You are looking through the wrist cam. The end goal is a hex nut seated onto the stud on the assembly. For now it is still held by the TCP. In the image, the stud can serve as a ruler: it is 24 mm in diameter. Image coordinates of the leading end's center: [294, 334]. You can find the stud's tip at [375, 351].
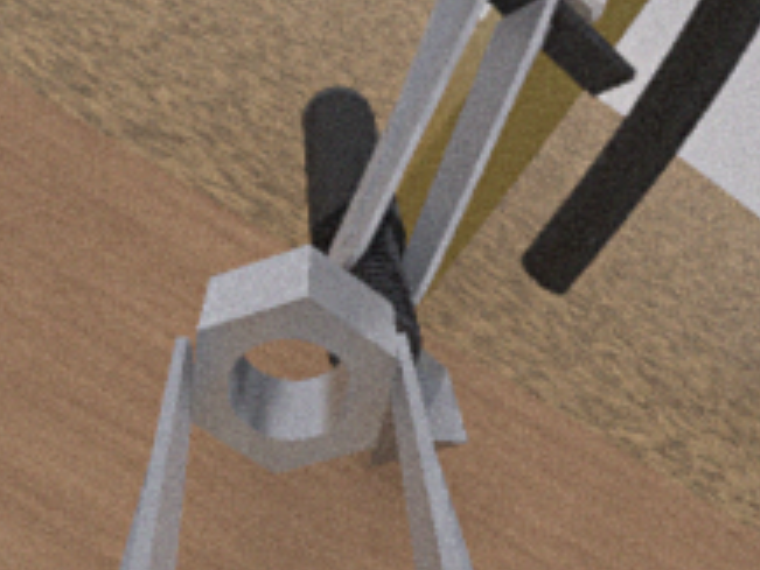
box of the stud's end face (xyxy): [331, 314, 419, 386]
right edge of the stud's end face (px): [419, 346]
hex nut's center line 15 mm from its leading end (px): [291, 375]
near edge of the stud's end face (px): [373, 314]
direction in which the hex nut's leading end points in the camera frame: [0.04, -0.47, 0.88]
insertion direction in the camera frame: [-0.01, -0.49, 0.87]
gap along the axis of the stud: 20 mm
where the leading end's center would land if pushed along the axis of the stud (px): [292, 286]
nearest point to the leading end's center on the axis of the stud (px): [383, 401]
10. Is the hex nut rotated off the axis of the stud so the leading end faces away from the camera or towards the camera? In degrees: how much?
1.1° away
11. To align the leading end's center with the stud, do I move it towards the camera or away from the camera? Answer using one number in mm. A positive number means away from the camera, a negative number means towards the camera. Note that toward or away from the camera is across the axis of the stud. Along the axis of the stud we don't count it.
21
